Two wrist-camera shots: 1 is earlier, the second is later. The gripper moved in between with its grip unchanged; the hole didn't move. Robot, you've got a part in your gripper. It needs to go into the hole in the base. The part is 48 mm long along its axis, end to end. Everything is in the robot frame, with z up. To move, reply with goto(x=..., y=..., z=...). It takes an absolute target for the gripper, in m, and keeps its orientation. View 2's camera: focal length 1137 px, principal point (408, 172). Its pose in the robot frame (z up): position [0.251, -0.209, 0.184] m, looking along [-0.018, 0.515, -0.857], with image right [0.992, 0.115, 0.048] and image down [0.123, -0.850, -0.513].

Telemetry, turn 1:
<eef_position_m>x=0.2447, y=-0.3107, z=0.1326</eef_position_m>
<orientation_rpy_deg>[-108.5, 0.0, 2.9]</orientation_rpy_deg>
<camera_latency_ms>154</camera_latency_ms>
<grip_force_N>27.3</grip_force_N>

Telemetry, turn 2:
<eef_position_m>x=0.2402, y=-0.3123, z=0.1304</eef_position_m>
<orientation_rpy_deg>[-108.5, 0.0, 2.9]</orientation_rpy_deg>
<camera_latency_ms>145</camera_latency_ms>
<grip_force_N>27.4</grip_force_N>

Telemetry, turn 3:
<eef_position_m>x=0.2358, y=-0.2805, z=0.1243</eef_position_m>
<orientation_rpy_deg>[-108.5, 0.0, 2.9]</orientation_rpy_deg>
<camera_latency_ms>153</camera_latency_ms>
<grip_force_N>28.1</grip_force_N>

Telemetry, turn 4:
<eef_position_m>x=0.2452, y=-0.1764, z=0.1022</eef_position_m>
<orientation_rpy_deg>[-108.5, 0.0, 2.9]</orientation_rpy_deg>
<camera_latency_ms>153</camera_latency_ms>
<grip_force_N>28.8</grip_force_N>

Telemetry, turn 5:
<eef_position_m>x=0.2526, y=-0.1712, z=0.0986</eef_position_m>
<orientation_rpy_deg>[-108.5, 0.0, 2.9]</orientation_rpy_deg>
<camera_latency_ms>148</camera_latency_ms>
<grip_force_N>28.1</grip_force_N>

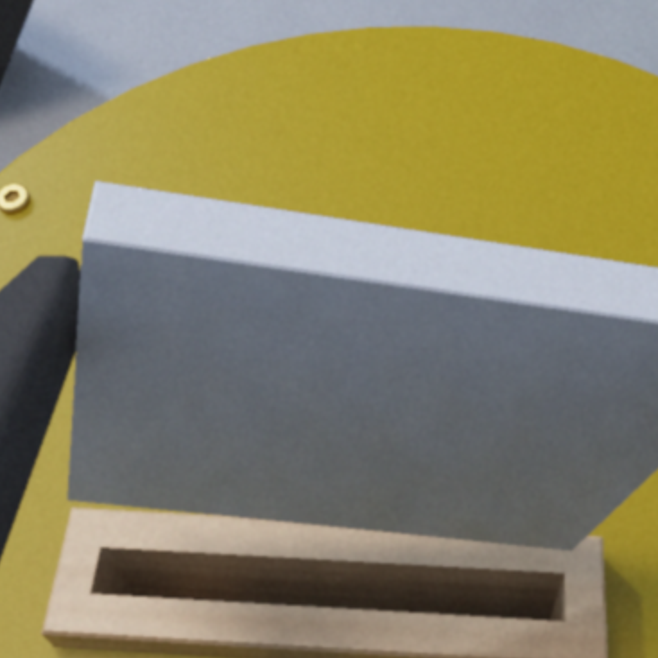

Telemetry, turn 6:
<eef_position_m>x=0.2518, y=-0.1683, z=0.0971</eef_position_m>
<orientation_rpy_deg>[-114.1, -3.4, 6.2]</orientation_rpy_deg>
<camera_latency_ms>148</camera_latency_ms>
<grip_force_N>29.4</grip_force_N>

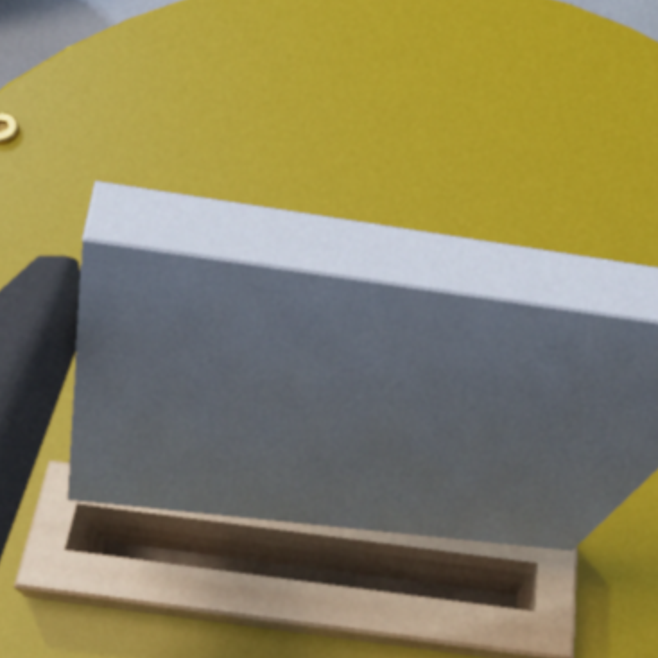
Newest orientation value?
[-114.1, -3.4, 6.2]
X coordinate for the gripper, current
0.2518 m
